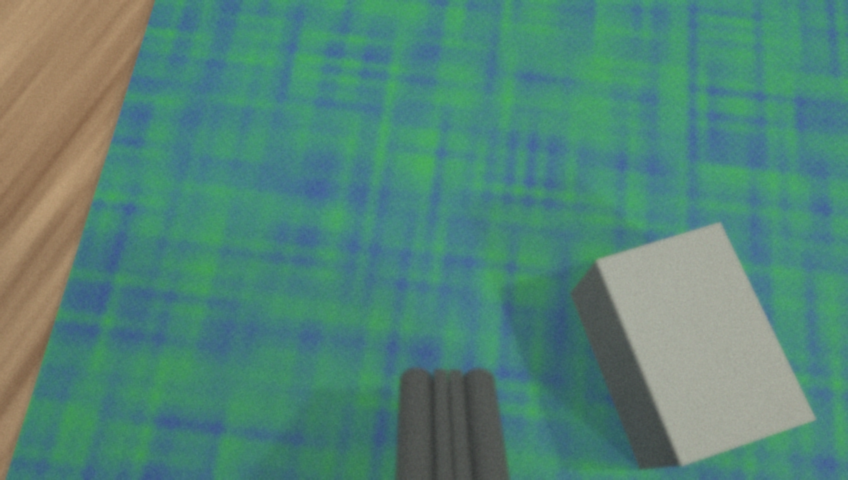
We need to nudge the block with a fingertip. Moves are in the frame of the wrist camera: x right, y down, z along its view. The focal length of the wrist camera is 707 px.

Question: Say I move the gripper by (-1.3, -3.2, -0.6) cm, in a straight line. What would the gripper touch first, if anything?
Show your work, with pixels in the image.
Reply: Path of the gripper's tip: (445, 422) to (351, 198)
Height above the table: 1.4 cm to 3.0 cm
Nothing is in the way.
Answer: Nothing
